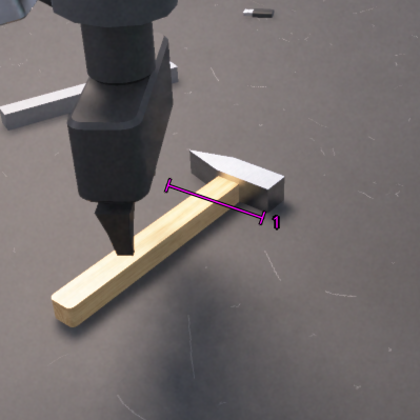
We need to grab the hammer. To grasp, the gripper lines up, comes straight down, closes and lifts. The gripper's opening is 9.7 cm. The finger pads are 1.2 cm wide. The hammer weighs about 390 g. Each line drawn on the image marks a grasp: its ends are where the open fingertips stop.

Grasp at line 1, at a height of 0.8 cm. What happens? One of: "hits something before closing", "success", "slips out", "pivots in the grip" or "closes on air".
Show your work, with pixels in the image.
Open fingertips: [168, 185] and [262, 217]
Way in: clear.
The fingers overlap it by 1.1 cm from their tips.
Width at the pads: 2.2 cm
Once gripped, the pads press on it about 5° from head-on.
Weight: about 390 g
Center of mass: [230, 187], 2.0 cm horizontally from the middle of where it's gripped
The pads can hold that.
Answer: success
